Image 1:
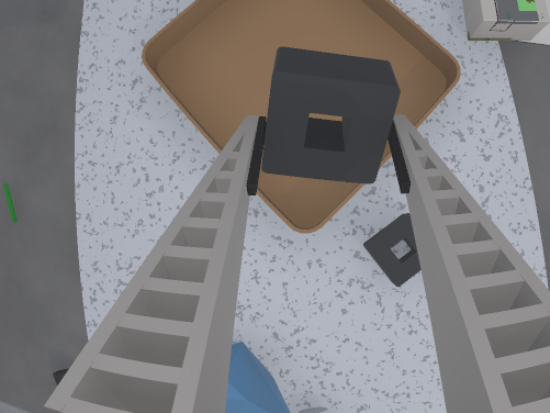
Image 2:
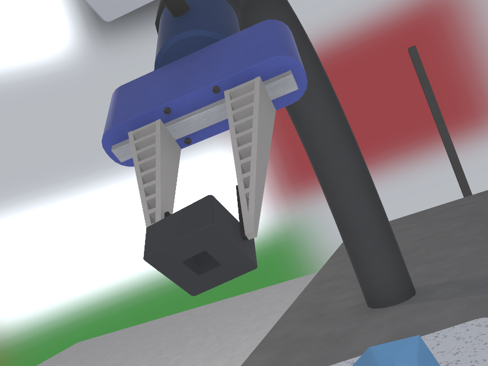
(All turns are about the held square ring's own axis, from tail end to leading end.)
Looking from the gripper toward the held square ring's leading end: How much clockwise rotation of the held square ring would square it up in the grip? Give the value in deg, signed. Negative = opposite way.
-9
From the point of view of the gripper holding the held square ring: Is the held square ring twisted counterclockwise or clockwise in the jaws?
clockwise
